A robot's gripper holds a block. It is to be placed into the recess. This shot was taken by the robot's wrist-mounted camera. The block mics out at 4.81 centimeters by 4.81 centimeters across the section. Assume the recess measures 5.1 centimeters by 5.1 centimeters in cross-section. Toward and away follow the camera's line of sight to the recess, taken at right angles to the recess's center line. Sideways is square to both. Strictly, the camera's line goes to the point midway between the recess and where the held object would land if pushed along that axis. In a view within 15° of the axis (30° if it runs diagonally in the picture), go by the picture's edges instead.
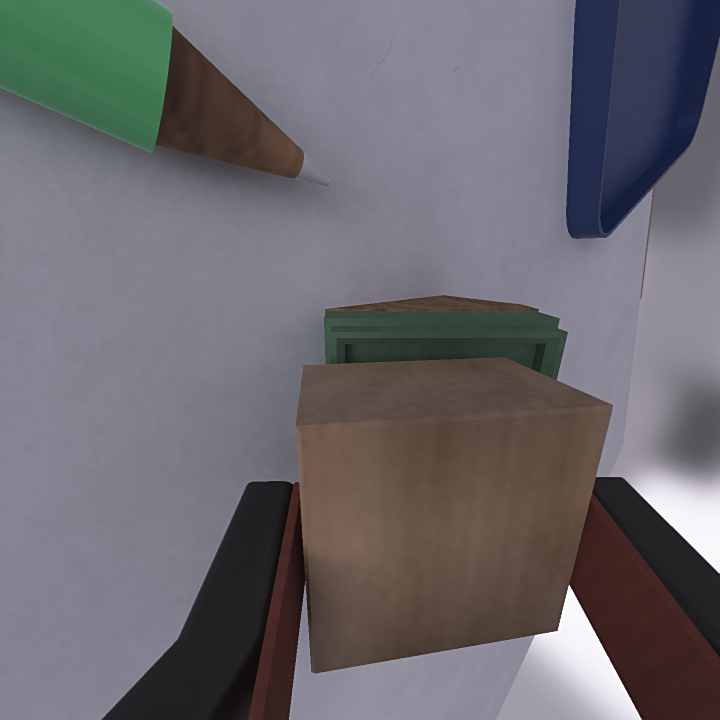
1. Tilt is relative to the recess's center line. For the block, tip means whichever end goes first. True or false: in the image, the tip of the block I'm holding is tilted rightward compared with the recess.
False

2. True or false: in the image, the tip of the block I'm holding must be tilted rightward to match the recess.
True

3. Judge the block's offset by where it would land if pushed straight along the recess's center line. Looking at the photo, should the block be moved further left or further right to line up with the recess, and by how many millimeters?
Further right, 10.2 mm

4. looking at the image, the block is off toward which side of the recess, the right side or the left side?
the left side
